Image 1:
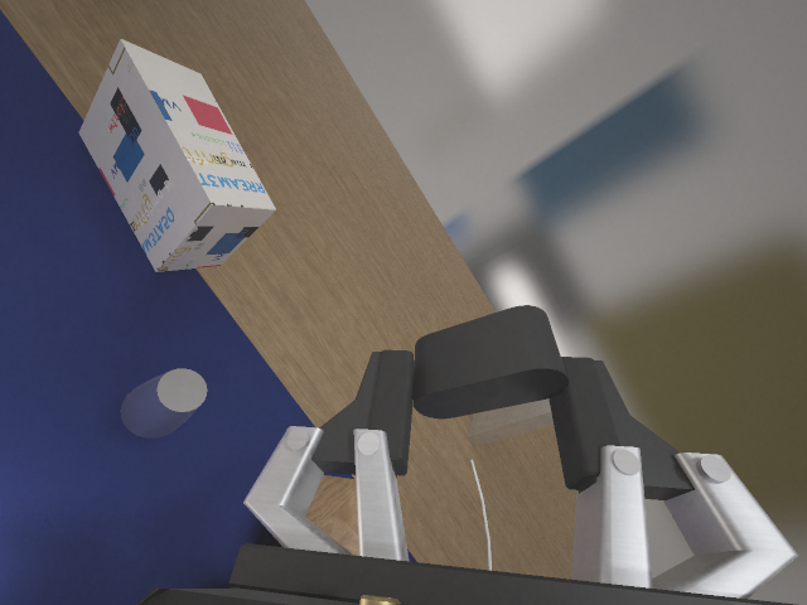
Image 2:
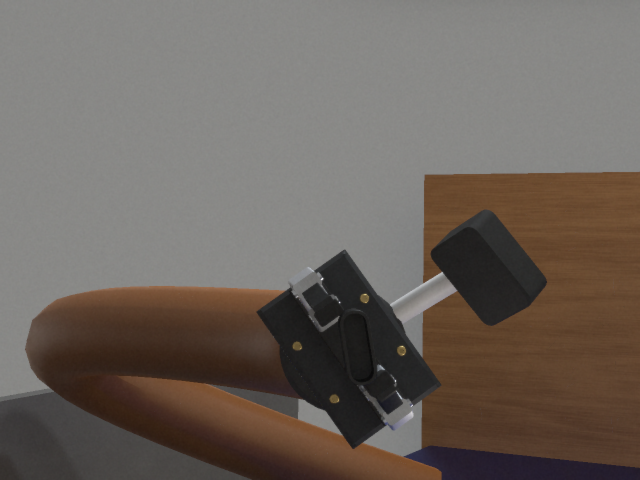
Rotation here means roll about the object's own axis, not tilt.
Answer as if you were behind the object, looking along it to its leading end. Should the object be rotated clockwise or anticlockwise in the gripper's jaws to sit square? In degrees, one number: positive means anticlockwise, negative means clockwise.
-26
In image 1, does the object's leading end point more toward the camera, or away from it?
away
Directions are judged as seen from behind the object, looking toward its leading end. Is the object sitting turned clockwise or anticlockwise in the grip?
anticlockwise
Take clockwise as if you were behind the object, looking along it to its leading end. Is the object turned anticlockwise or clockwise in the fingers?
anticlockwise
